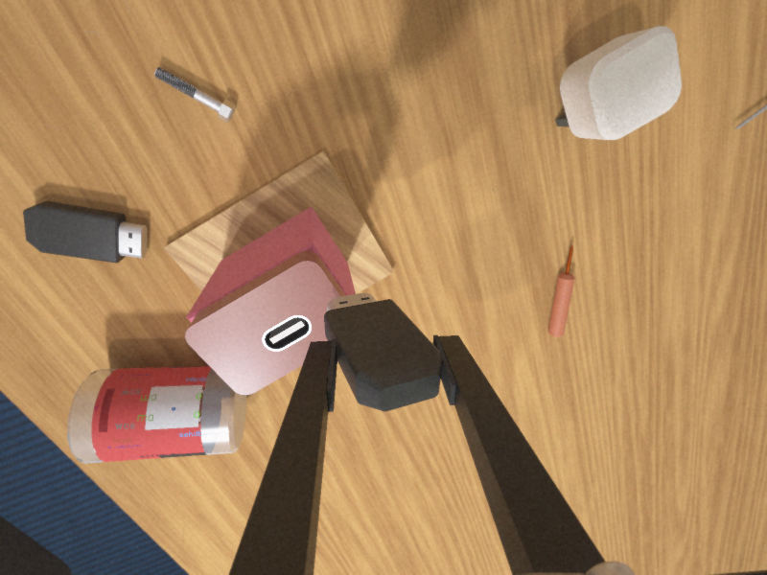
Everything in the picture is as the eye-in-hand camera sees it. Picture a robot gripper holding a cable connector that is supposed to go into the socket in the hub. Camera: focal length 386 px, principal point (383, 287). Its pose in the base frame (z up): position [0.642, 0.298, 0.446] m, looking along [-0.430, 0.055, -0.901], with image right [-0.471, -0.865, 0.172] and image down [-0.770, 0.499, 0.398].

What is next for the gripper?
Tilt the cable connector's tail end 12° to the left, pivoting on its tip. Roll it 28° anticlockwise, as seen from its tail end. Move the cable connector 22 mm to the left and 14 mm away from the viewer. Then slide it straight in.
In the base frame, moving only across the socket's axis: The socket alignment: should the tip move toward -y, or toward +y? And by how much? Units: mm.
+y, 26 mm
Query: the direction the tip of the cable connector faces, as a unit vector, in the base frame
[0.12, 0.17, -0.98]
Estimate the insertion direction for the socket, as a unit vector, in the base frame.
[0.00, 0.00, -1.00]
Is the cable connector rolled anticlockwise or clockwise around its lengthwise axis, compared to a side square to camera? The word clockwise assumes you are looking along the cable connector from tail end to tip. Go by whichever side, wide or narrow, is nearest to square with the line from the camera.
Clockwise
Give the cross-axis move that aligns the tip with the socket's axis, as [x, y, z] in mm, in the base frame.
[-0.5, 26.2, 0.0]
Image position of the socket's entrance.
(287, 333)
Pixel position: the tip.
(350, 305)
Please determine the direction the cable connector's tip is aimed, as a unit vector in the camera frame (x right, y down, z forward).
[-0.37, -0.40, 0.84]
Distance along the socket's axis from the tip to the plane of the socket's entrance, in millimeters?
7 mm
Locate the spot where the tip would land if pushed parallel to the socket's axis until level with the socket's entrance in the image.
(348, 296)
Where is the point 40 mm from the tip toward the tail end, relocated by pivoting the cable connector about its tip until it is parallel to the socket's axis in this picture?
(366, 376)
